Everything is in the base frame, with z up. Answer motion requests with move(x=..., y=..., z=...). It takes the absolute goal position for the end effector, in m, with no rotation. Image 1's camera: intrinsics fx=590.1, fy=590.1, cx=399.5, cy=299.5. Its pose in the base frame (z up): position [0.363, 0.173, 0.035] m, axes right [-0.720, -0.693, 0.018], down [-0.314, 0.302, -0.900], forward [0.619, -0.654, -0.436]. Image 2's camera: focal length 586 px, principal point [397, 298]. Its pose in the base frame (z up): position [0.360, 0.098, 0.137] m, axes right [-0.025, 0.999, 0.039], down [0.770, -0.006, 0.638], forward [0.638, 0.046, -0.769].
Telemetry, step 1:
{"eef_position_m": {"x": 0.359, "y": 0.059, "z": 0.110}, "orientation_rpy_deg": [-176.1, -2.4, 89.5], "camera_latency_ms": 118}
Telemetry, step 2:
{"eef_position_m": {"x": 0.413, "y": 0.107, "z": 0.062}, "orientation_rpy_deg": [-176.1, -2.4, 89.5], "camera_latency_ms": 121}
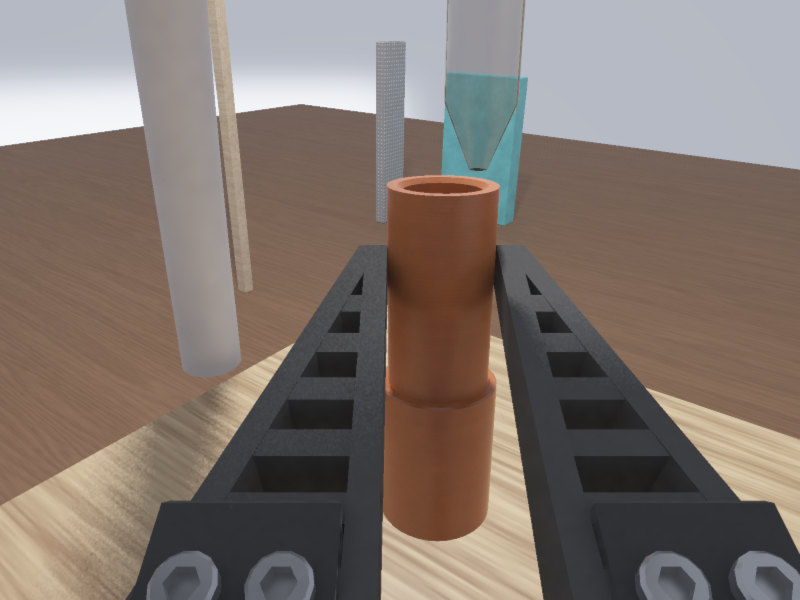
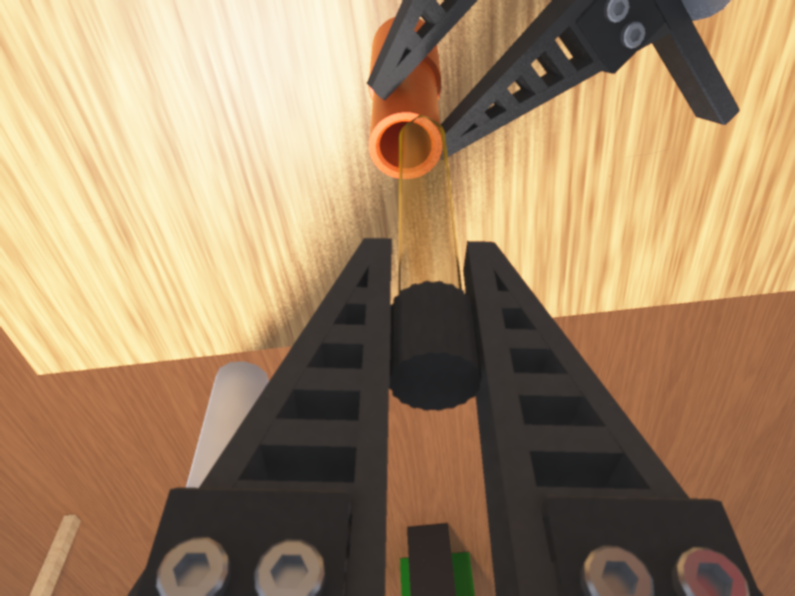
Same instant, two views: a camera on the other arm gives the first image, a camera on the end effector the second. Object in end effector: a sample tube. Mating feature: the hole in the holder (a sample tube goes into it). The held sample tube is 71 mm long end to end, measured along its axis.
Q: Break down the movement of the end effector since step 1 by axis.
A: {"x": 0.054, "y": 0.048, "z": -0.048}
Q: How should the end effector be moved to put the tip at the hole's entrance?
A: move(x=0.421, y=0.104, z=0.058)
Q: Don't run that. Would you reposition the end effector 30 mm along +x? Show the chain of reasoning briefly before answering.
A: Now at {"x": 0.413, "y": 0.107, "z": 0.062}
Move by {"x": 0.030, "y": 0.000, "z": 0.000}
x: 0.413 + 0.030 = 0.443
y: 0.107 + 0.000 = 0.107
z: 0.062 + 0.000 = 0.062
Final answer: move(x=0.443, y=0.107, z=0.062)
